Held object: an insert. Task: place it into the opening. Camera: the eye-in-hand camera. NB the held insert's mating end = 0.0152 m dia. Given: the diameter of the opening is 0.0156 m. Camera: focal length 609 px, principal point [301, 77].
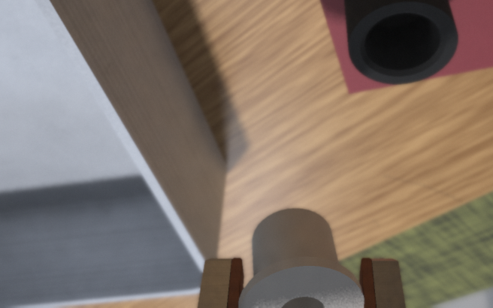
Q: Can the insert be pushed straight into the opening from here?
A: No. Swing the insert's rear end 8° to the left and 16° further from the camera, pivoting on its leading end. Shift the insert 24 mm to the right and 16 mm nearer to the camera. Then slide it straight in.
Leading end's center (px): [292, 240]
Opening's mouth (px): [402, 45]
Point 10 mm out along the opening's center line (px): [409, 79]
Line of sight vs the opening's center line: 42°
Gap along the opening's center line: 34 mm
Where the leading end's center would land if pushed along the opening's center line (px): [293, 107]
